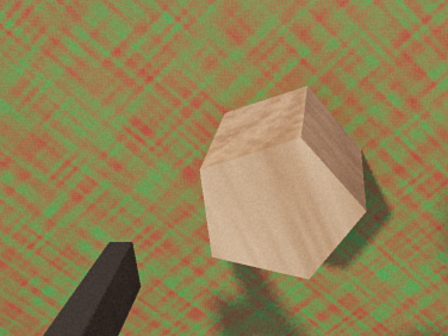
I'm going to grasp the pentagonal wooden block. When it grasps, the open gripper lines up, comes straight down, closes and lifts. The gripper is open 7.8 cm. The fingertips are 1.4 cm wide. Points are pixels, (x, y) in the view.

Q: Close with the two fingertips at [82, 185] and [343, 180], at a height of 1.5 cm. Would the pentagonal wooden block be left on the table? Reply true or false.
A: true
